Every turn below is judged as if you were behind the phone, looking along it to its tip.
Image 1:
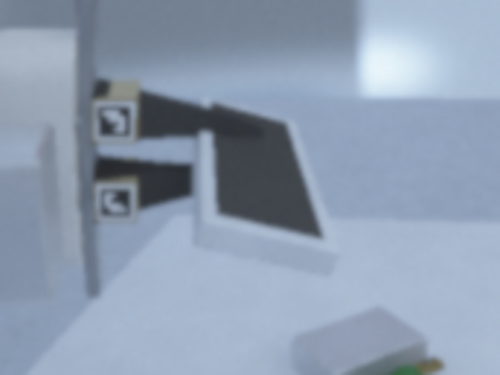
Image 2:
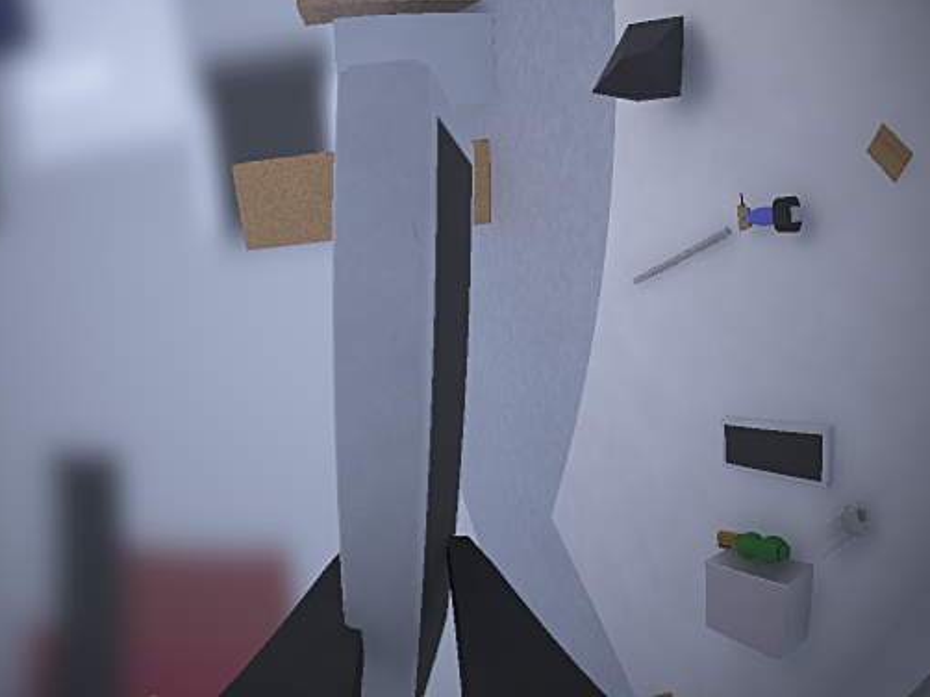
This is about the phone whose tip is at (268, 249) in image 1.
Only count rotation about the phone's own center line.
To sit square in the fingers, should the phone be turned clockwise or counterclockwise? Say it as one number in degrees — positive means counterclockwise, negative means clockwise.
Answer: -14
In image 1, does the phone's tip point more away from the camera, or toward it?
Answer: Toward
